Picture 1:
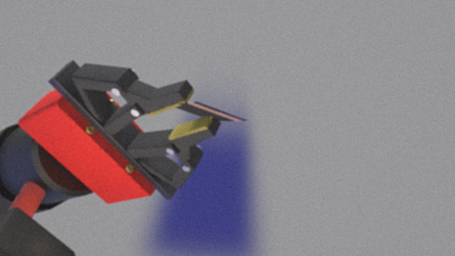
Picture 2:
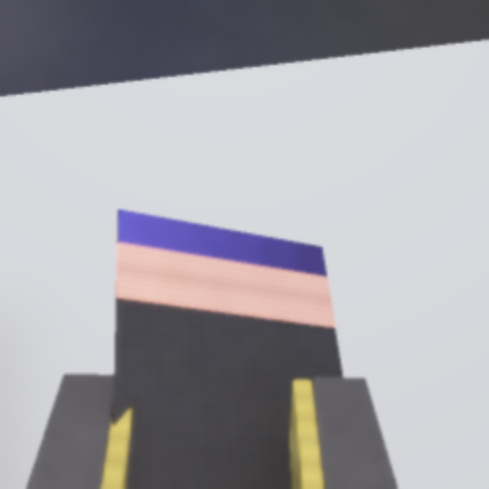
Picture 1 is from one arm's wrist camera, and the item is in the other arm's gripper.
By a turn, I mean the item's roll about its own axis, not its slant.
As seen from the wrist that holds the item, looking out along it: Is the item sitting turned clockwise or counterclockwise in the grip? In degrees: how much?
29° clockwise

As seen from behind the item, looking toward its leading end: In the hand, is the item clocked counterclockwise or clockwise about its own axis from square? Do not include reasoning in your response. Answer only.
Clockwise
